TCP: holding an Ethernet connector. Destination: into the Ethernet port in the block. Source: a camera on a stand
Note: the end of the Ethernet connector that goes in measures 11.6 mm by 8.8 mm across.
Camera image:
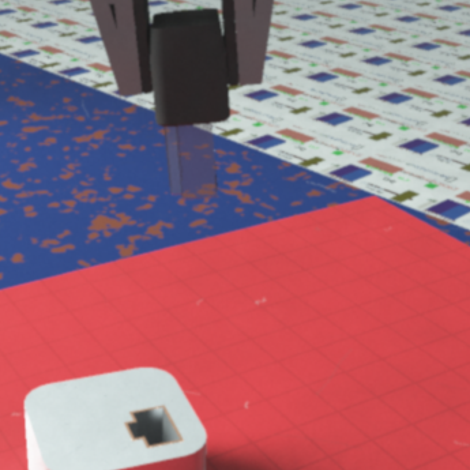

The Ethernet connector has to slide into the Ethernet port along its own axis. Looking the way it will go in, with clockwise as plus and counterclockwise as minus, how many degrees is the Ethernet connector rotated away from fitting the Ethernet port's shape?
+20°
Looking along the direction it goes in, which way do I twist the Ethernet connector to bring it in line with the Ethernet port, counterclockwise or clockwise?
Twist it 20° counterclockwise.
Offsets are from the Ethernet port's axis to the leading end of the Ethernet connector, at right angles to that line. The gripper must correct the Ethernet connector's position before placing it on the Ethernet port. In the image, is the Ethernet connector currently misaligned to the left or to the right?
To the right
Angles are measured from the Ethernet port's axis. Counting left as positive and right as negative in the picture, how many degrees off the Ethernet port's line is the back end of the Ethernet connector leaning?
6°
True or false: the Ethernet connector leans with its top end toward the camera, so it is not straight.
False
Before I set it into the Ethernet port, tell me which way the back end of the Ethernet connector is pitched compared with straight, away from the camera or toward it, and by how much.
Away from the camera by 3°
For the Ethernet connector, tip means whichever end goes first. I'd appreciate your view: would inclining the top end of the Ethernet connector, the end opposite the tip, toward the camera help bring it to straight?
Yes
